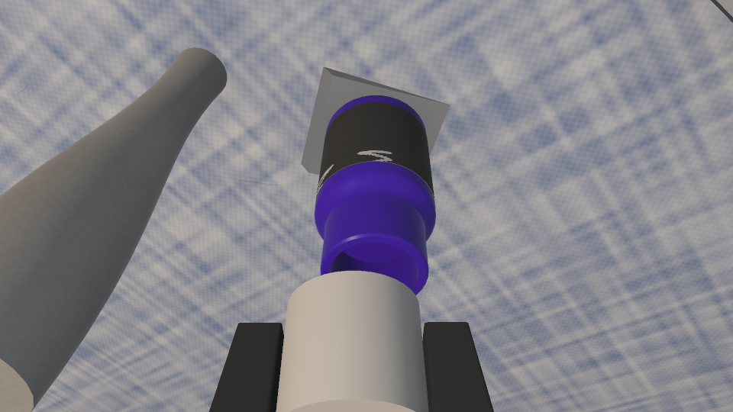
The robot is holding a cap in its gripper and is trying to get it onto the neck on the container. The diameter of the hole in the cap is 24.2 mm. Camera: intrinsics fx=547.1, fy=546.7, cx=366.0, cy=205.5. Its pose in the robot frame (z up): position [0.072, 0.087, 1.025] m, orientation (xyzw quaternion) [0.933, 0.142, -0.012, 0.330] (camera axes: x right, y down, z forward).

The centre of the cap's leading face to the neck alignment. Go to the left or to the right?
Right
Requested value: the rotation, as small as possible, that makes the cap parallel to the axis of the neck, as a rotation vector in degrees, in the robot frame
[-6, -3, 1]
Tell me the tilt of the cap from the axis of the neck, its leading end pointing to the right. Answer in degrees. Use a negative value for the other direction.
-2
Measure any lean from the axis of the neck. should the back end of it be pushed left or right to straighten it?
left
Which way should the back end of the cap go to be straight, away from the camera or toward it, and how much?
Toward the camera, 6 degrees.
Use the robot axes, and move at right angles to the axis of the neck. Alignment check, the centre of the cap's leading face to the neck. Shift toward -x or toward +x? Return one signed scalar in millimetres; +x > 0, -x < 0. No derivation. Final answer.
+3.0
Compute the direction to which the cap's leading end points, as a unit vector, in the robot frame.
[-0.16, 0.10, -0.98]
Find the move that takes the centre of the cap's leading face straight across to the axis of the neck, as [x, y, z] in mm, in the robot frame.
[3.0, 5.7, -0.3]
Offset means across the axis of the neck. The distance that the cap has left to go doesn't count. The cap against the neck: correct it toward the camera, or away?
toward the camera
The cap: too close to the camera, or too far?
Too far
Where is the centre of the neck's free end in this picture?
(374, 274)
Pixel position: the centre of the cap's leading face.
(353, 309)
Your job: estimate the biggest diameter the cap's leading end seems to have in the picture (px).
132 px
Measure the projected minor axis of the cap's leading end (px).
73 px
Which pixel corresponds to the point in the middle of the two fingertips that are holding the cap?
(353, 340)
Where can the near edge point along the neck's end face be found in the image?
(376, 236)
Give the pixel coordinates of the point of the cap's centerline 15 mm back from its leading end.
(353, 375)
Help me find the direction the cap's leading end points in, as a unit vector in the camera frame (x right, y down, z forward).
[-0.01, -0.72, 0.69]
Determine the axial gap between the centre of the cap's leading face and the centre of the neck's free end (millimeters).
5.7 mm
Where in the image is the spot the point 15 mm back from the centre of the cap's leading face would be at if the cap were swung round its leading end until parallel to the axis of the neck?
(350, 370)
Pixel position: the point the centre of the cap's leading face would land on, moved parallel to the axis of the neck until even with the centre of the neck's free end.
(354, 289)
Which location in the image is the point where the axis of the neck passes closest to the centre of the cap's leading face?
(374, 294)
